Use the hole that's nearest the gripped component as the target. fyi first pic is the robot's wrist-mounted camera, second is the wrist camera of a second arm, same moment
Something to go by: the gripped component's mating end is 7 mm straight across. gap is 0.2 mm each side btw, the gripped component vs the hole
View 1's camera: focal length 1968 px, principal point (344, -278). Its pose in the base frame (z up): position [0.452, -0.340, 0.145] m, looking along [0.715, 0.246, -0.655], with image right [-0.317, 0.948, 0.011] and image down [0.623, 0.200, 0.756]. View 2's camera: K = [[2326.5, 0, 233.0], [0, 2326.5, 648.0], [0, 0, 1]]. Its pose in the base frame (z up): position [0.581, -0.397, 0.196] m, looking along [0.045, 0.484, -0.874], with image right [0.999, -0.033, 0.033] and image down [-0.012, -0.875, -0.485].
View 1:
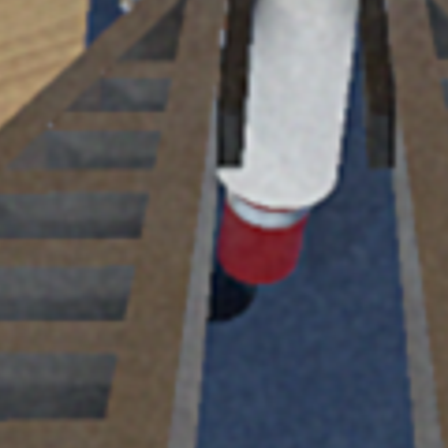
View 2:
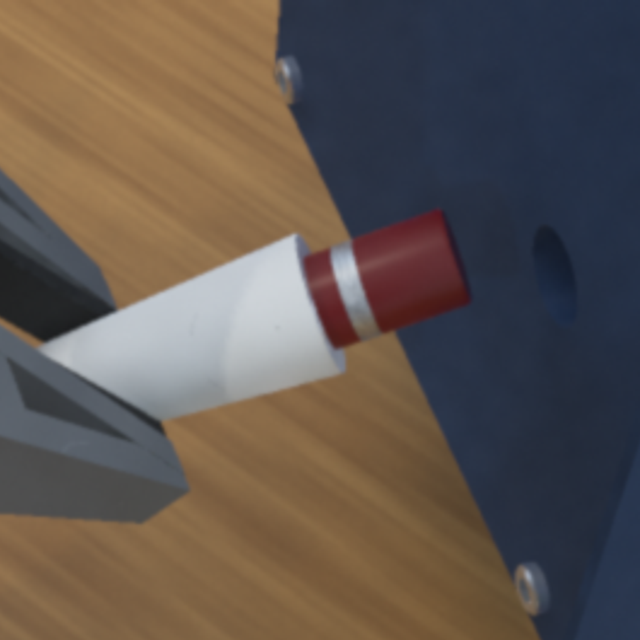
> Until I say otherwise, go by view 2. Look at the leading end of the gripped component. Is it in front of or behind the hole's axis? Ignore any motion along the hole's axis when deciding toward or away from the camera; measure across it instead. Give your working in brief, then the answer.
View 2: leading end at (457, 255), hole at (554, 276)
View 1: leading end at (256, 256), hole at (217, 283)
Let g be the gap along the axis, d the offset away from view 2's camera, and s the offset downward in view 2
s ≈ -3.1 mm
In view 2 it looks 6.1 mm out along the axis: 0.93 g + 0.36 d = 6.1
In view 1 it looks 3.6 mm across the axis (right is positive): 0.65 d - 0.76 s = 3.6
Solving: g = 5.8 mm, d = 1.9 mm
=> behind
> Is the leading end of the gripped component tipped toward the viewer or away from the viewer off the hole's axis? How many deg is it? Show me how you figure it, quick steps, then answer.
If it were straight, the gripped component would be seen about 71° from end-on
It's seen about 94° from end-on
Its rear end leans 94 - 71 = 23° away from the viewer, so its leading end points toward the viewer
=> 23 degrees toward
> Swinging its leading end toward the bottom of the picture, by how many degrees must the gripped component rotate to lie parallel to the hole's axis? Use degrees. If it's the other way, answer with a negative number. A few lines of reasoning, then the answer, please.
Leading end at (457, 255)
20 mm back along its center line: (189, 348)
If it were straight, that would be at (184, 327)
The difference has a component of 21.2 px toward the bottom of the picture
At about 14.53 px/mm, that's 21.2 / 14.53 = 1.5 mm
Its rear end leans asin(1.5 / 20) = 4° that way, so its leading end points toward the top of the picture
=> 4
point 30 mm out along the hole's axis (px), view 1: (204, 112)
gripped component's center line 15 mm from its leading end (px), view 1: (284, 119)
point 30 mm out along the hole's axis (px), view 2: (143, 387)
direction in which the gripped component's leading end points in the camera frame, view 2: [0.93, -0.30, -0.22]
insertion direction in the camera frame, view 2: [0.94, -0.28, 0.19]
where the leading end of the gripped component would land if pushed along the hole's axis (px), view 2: (534, 235)
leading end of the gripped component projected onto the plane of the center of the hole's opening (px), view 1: (257, 286)
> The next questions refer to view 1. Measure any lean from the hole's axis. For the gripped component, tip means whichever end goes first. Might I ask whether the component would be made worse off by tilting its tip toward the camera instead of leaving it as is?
Yes
